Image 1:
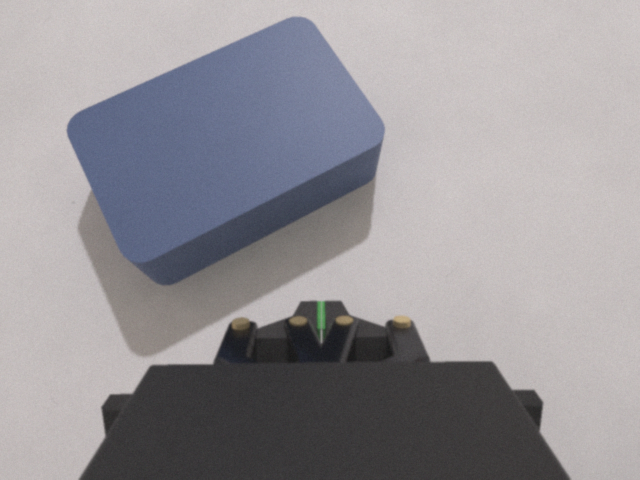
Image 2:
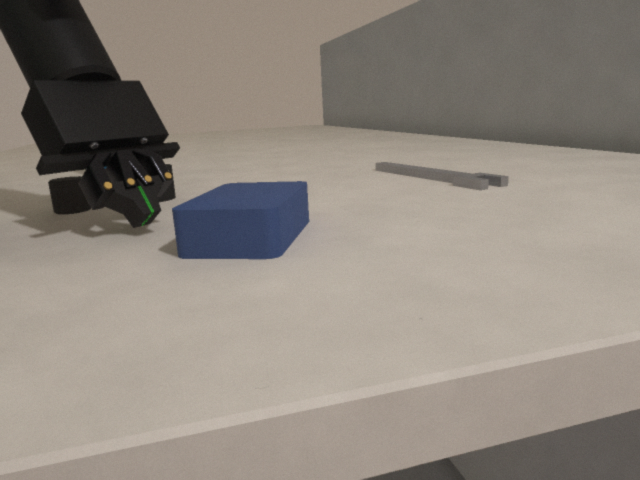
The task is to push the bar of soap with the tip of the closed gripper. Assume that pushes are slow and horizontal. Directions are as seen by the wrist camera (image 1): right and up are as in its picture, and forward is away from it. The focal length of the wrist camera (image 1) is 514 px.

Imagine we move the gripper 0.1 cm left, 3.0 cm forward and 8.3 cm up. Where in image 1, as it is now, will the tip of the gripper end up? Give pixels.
[317, 88]

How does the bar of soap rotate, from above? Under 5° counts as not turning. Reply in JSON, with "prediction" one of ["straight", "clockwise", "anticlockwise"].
{"prediction": "anticlockwise"}

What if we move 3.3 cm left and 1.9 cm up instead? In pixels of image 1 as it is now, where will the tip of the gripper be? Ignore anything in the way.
[212, 267]

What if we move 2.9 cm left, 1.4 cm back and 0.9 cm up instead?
[217, 304]
